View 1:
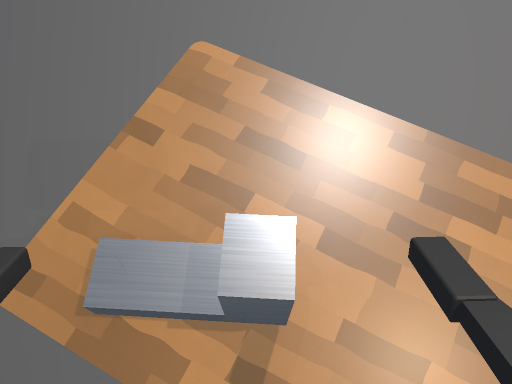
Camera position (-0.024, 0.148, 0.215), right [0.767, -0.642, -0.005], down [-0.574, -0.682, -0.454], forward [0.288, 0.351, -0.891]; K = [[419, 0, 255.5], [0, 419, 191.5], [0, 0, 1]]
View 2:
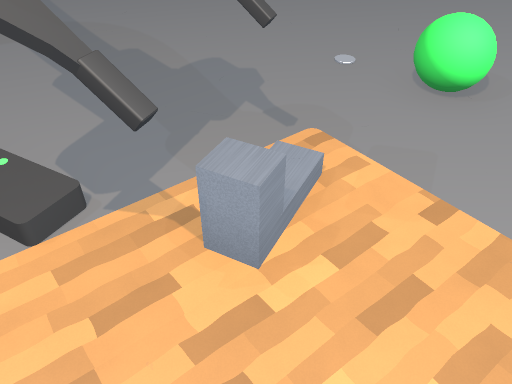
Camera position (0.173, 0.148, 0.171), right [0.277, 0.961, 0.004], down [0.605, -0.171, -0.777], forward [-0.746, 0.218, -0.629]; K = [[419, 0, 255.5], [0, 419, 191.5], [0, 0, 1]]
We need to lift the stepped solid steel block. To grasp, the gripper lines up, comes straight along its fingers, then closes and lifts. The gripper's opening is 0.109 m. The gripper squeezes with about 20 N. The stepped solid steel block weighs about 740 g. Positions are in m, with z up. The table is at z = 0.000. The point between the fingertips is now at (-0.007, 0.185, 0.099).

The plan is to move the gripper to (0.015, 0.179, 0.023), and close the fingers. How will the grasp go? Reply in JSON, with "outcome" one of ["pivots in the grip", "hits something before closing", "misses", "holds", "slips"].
{"outcome": "holds"}
